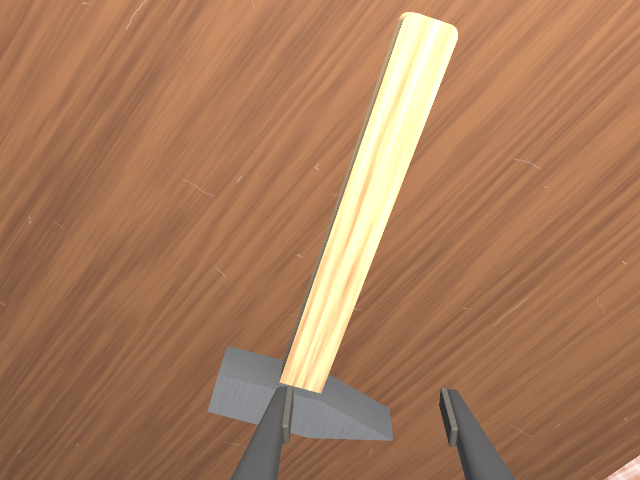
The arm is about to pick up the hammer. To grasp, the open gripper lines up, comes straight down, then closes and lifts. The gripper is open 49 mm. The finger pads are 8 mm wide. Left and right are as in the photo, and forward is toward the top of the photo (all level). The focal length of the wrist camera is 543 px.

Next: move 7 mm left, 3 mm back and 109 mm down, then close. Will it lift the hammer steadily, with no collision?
No.
